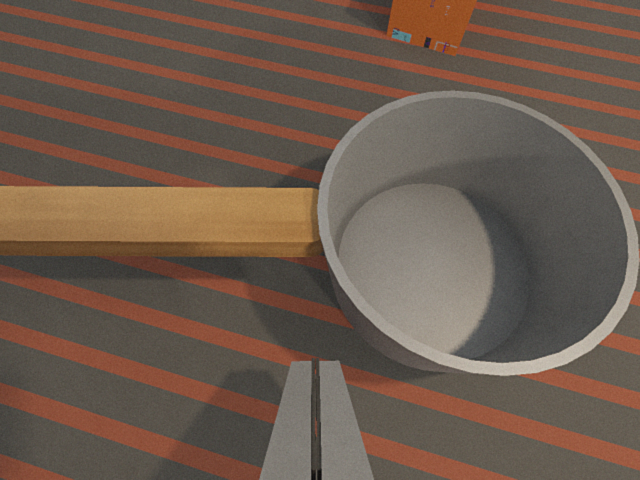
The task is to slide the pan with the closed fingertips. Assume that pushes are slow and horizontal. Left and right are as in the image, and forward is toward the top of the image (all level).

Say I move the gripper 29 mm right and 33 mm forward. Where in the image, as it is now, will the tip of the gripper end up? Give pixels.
(392, 282)

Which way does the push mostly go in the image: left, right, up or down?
up

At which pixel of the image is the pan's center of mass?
(422, 247)

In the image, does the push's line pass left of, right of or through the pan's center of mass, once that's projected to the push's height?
Through it

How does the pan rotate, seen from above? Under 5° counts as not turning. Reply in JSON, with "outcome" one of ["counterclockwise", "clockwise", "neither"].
{"outcome": "neither"}
